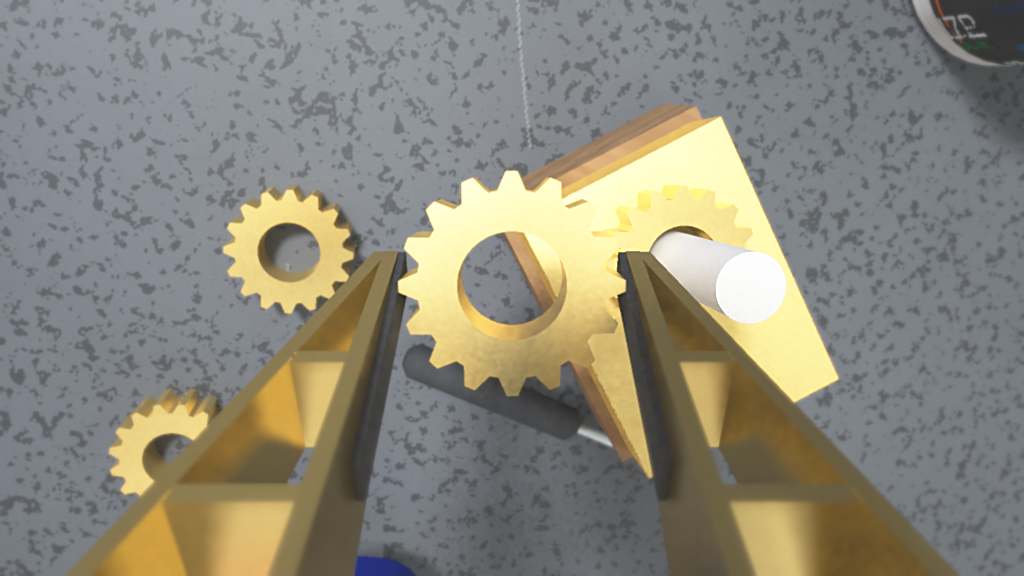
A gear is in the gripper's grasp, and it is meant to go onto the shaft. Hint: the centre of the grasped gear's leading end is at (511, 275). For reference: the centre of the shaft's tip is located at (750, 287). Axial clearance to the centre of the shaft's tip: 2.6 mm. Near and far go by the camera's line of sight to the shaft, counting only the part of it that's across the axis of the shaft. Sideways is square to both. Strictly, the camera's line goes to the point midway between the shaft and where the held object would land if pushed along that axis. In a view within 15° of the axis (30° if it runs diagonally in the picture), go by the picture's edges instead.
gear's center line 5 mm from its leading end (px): (511, 281)
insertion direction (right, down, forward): [-0.09, -0.14, 0.99]
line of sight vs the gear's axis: 8°
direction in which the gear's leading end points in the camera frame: [0.00, -0.15, 0.99]
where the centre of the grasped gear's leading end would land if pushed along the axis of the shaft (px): (510, 273)

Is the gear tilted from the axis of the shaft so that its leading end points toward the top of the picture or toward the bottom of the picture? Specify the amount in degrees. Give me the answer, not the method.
up, 3°

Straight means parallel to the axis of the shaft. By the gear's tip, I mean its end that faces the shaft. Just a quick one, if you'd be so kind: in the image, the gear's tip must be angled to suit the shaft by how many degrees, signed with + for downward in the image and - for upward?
+3°

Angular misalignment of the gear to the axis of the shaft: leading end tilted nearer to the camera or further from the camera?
further

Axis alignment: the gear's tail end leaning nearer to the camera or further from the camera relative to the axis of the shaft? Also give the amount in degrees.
nearer, 4°

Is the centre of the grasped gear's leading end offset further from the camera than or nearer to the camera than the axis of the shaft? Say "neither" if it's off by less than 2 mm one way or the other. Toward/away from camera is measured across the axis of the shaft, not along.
nearer

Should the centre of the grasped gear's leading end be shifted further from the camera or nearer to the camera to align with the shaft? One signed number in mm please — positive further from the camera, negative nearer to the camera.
29
